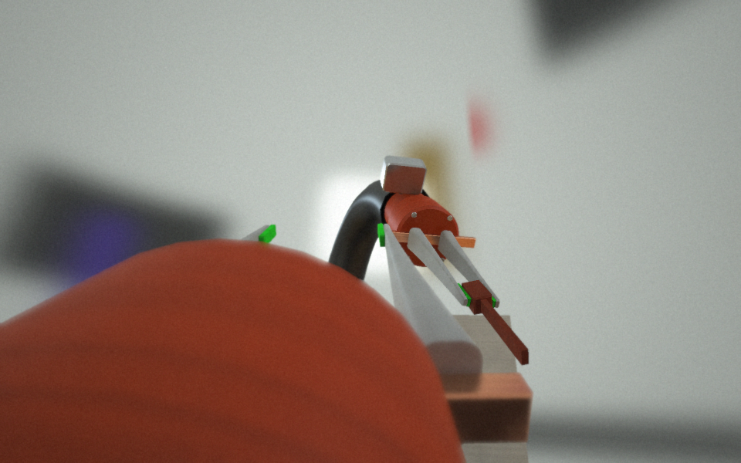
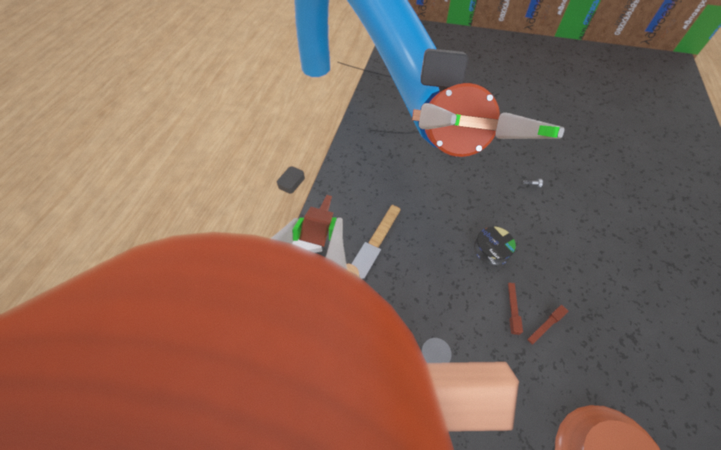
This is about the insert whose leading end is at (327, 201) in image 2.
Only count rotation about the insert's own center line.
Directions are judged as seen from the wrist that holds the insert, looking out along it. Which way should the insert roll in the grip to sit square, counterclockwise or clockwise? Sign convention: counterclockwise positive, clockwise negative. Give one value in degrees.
+15.9
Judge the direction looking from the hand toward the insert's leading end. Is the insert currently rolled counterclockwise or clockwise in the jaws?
clockwise
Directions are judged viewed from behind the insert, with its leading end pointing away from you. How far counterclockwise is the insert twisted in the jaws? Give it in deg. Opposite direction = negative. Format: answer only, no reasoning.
-15.9
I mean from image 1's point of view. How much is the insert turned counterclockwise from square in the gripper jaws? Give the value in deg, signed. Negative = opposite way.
+15.9
